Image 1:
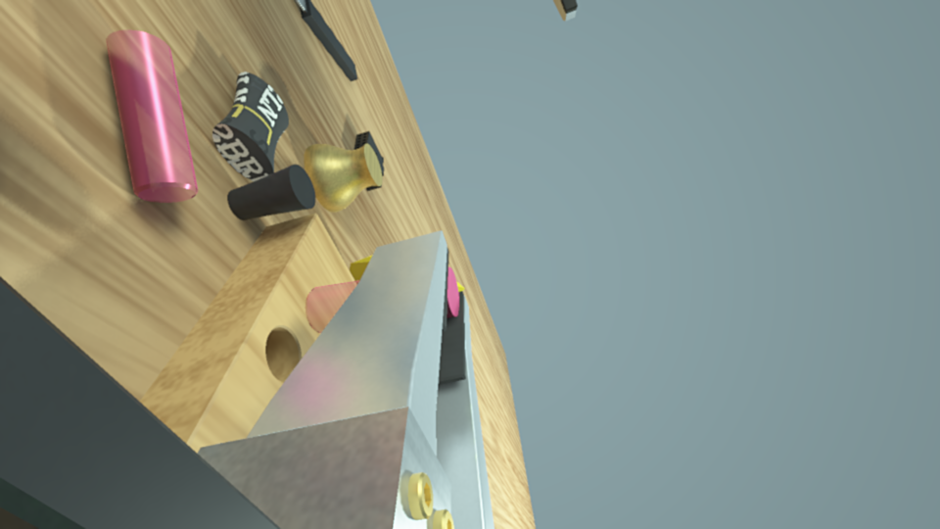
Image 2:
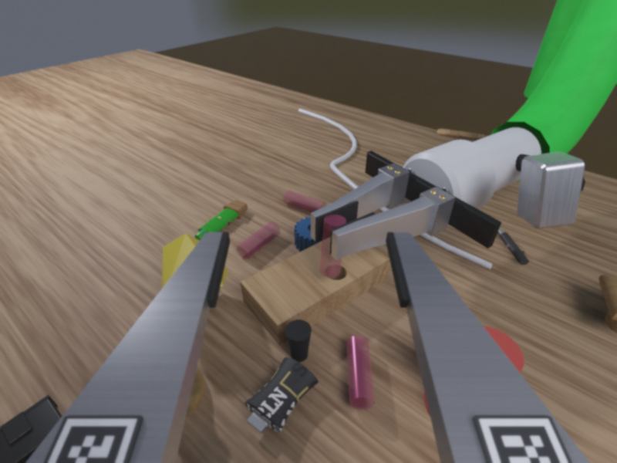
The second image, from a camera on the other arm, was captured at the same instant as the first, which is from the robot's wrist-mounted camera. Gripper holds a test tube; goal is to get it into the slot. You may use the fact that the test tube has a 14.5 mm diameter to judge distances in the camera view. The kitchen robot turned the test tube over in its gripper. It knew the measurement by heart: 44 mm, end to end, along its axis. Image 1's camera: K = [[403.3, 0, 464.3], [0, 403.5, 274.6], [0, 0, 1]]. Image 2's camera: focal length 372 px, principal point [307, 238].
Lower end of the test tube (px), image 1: [317, 310]
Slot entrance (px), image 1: [284, 353]
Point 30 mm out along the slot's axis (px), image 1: [378, 332]
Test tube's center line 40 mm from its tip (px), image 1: [441, 293]
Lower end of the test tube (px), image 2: [329, 271]
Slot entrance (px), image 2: [336, 271]
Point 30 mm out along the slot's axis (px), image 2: [337, 241]
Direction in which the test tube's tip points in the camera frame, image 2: [-0.05, 0.83, 0.56]
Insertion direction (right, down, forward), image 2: [0.01, 0.78, 0.63]
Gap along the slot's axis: 10 mm
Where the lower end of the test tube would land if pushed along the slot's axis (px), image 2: [329, 281]
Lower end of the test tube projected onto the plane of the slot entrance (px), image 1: [287, 317]
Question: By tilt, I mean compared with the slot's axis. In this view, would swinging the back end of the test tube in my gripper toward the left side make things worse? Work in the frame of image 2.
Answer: No
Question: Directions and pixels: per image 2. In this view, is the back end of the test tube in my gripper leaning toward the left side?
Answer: No
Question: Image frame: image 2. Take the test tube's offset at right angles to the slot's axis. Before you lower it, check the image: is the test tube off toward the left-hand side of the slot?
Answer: Yes
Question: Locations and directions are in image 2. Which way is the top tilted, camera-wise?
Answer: Away from the camera.
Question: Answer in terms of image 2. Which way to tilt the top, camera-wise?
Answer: Toward the camera.
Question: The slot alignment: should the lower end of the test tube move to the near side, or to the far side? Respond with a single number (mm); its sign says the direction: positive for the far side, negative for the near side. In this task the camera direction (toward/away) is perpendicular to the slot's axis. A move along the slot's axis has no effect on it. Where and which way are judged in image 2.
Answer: +11
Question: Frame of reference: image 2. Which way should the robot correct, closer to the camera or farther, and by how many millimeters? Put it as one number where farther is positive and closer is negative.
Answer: +11 mm
